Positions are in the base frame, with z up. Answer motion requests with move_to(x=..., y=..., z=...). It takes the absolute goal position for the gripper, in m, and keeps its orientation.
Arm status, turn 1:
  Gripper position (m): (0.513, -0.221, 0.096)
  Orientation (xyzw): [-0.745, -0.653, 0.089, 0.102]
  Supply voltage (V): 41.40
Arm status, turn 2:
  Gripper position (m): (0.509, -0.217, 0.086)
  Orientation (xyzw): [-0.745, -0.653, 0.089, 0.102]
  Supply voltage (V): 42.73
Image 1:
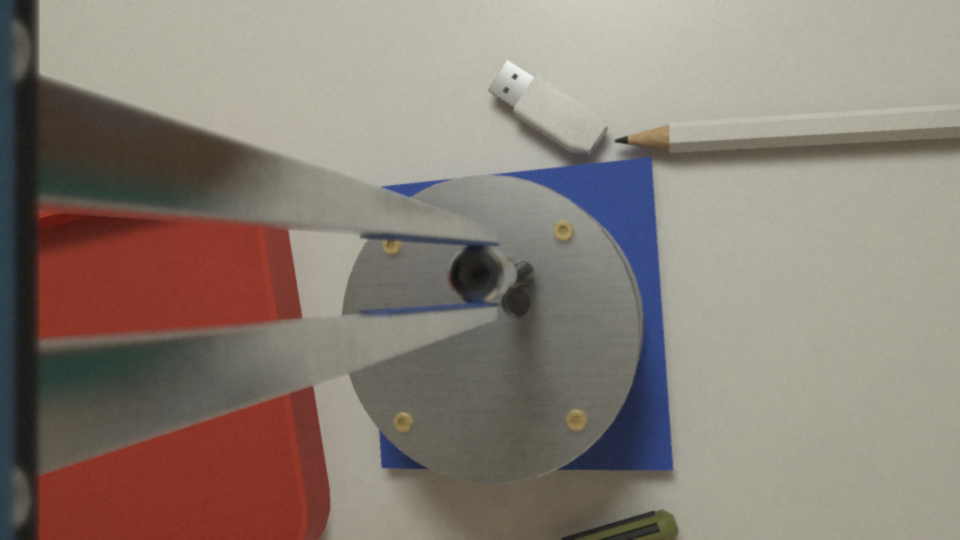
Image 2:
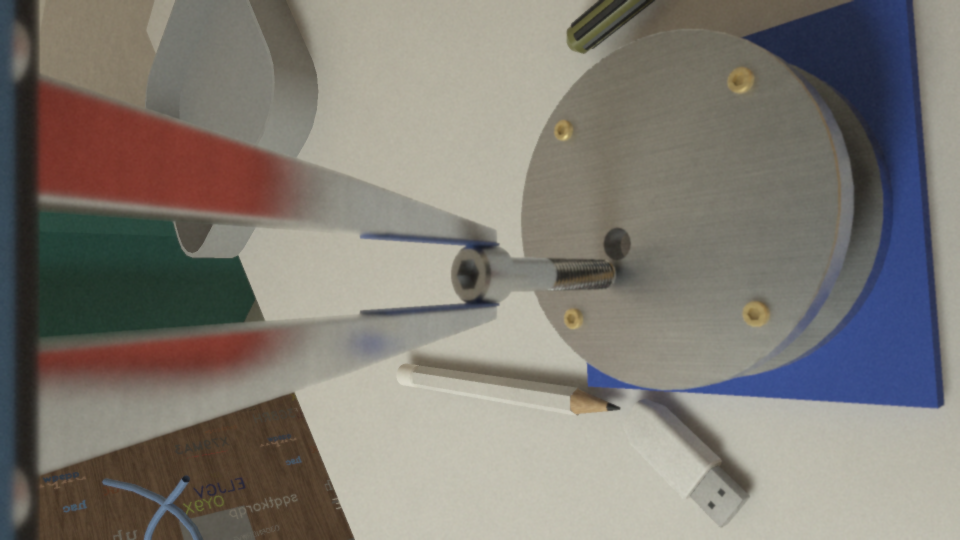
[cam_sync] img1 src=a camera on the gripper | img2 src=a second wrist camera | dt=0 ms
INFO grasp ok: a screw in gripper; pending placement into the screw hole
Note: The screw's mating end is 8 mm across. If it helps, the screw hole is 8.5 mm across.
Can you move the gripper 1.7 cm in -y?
move_to(x=0.509, y=-0.234, z=0.086)
